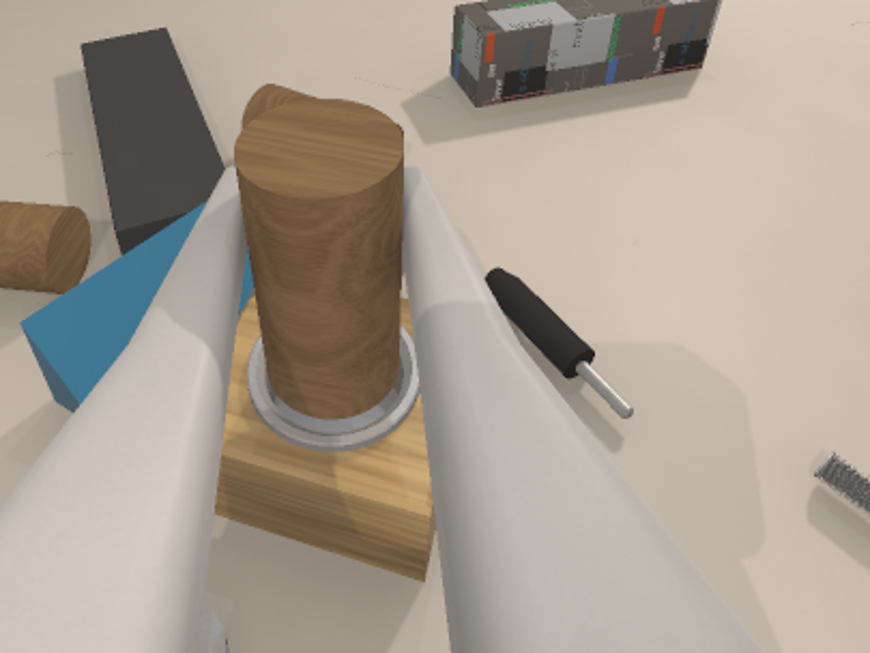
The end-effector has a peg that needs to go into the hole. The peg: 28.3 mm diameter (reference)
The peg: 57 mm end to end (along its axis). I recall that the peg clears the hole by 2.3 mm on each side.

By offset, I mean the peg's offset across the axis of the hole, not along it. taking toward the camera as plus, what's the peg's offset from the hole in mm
+9.5 mm

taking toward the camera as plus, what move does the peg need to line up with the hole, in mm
-9.5 mm
